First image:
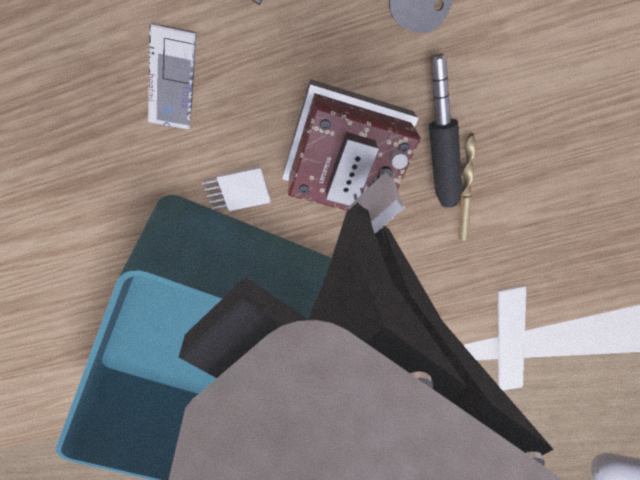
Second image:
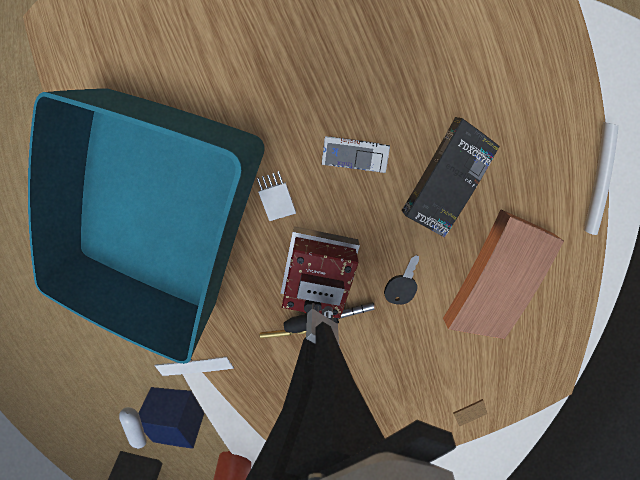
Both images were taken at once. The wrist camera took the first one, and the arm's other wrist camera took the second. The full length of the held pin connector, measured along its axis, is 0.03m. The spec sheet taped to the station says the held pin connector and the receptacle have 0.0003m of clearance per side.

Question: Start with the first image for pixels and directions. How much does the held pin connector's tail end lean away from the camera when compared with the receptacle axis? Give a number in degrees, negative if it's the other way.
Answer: 0
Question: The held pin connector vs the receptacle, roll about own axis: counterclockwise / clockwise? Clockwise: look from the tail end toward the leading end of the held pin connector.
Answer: clockwise
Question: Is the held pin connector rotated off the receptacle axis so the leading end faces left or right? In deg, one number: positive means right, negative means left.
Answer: 0
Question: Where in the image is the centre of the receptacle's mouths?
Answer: (351,174)
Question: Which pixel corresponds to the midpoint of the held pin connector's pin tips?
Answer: (368,182)
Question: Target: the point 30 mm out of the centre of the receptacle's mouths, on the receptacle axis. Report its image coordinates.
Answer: (360,212)
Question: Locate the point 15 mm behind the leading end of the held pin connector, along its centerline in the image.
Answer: (373,201)
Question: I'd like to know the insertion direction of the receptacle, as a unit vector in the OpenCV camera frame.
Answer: [-0.04, -0.54, 0.84]
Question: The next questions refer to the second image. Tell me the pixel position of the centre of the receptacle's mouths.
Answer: (320,293)
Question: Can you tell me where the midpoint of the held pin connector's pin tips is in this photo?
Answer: (322,309)
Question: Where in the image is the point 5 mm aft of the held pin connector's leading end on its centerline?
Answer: (322,315)
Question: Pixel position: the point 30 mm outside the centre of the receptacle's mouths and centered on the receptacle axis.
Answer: (320,326)
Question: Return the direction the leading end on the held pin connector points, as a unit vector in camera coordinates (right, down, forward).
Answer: [0.03, -0.40, 0.92]
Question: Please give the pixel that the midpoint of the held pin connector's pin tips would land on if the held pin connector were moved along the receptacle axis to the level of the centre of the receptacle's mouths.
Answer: (322,300)
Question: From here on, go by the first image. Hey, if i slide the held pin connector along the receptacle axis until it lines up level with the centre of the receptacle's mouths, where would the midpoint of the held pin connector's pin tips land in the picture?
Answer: (365,172)
